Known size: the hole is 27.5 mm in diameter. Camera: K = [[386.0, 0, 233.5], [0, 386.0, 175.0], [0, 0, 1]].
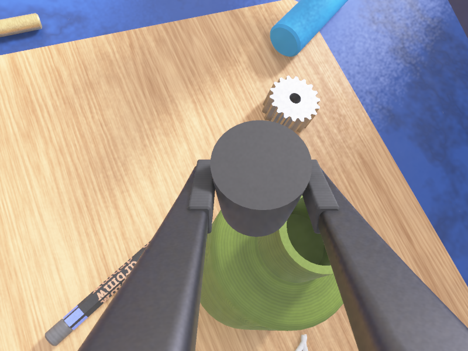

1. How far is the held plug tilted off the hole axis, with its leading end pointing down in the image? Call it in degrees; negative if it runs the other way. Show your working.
Leading end at [255, 202]
20 mm back along its center line: [259, 177]
If it were straight, that would be at [272, 182]
The difference has a component of 5.3 px up in the image
At about 3.15 px/mm, that's 5.3 / 3.15 = 1.7 mm
Its rear end leans asin(1.7 / 20) = 5° that way, so its leading end points down in the image
Final answer: 5
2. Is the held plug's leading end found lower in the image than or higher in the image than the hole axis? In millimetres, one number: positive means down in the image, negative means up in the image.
-5.4
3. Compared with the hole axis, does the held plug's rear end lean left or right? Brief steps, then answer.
Leading end at [255, 202]
20 mm back along its center line: [259, 177]
If it were straight, that would be at [272, 182]
The difference has a component of 13.0 px left
At about 3.25 px/mm, that's 13.0 / 3.25 = 4.0 mm
Its rear end leans asin(4.0 / 20) = 12° that way, so its leading end points right
Final answer: Left
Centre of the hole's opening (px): [321, 228]
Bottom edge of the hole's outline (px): [324, 265]
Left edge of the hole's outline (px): [286, 226]
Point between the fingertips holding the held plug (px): [256, 170]
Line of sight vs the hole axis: 28°
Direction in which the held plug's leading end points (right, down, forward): [0.00, 0.44, 0.90]
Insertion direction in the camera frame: [-0.20, 0.36, 0.91]
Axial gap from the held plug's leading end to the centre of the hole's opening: 9.9 mm
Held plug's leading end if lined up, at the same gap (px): [332, 222]
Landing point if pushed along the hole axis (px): [248, 210]
